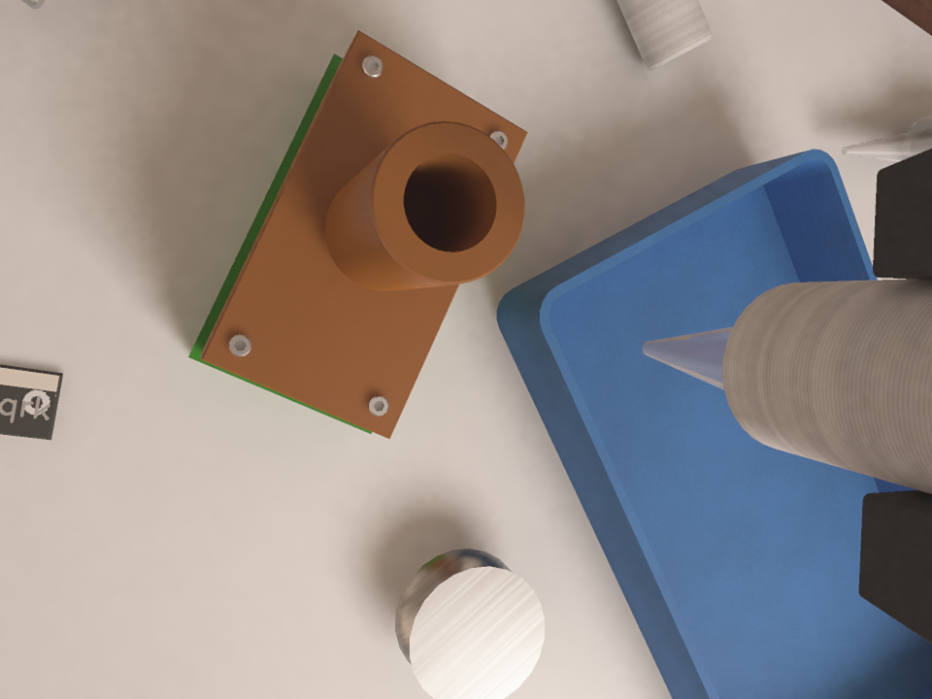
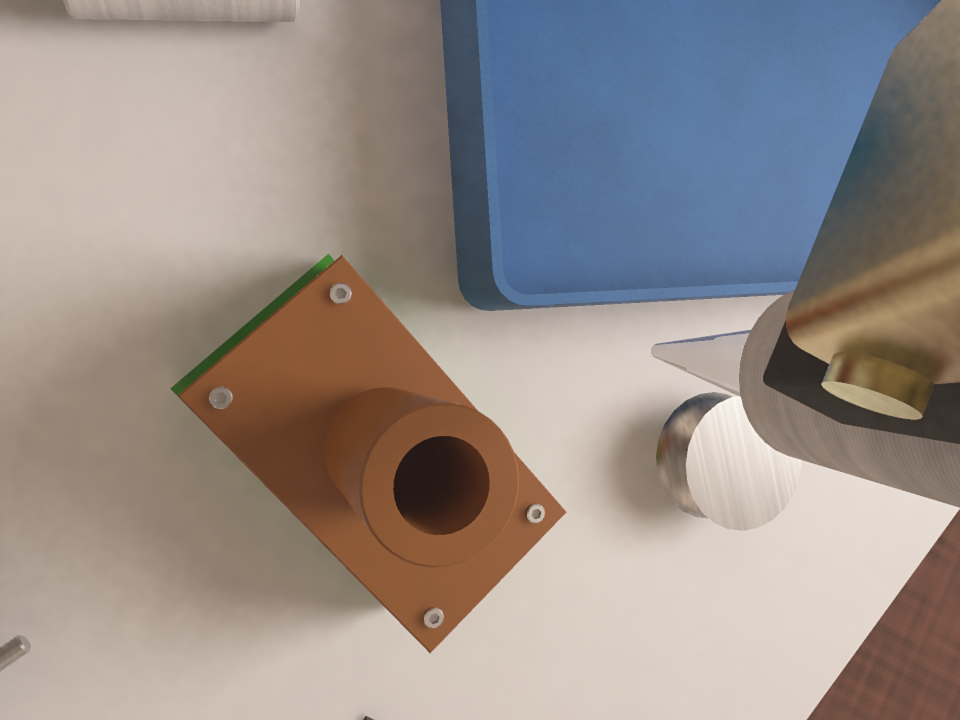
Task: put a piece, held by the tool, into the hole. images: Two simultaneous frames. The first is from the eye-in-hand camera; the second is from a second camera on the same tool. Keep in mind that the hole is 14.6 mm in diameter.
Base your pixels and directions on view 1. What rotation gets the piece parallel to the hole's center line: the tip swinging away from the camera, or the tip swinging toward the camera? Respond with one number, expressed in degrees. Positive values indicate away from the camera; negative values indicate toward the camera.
-4
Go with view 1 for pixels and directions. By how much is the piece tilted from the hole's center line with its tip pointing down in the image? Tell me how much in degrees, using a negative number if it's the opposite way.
0
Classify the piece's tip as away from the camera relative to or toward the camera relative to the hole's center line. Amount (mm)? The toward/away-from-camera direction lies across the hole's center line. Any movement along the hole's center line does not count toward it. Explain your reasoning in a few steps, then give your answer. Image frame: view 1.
View 1: tip at (648, 348), hole at (451, 203)
View 2: tip at (657, 350), hole at (442, 485)
Let g be the gap along the axis, d the offset away from view 1's camera, and s the offset downward in view 1
s ≈ 24.7 mm
In view 1 it looks 19.5 mm out along the axis: 0.33 g + 0.89 d - 0.31 s = 19.5
In view 2 it looks 16.0 mm out along the axis: 0.31 g - 0.29 d + 0.91 s = 16.0
Solving: g = 5.7 mm, d = 28.4 mm
Answer: Away, 28.4 mm
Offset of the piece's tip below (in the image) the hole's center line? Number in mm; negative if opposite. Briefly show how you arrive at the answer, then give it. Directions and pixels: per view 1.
Tip at (648, 348), hole at (451, 203)
Gap along the axis ≈ 5.7 mm
Pushed straight in, it lands at (629, 346)
Its miss has a component of 158.9 px down in the image
Scale that way ≈ 6.44 px/mm
Offset = 158.9 / 6.44 = 24.7 mm
Answer: 24.7
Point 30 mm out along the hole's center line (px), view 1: (532, 167)
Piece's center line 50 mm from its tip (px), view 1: (913, 381)
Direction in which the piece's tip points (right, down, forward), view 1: [-0.26, -0.06, 0.96]
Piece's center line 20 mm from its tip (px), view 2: (737, 362)
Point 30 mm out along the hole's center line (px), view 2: (512, 532)
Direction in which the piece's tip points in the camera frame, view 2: [-0.29, -0.08, 0.95]
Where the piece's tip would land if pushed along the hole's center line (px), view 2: (638, 350)
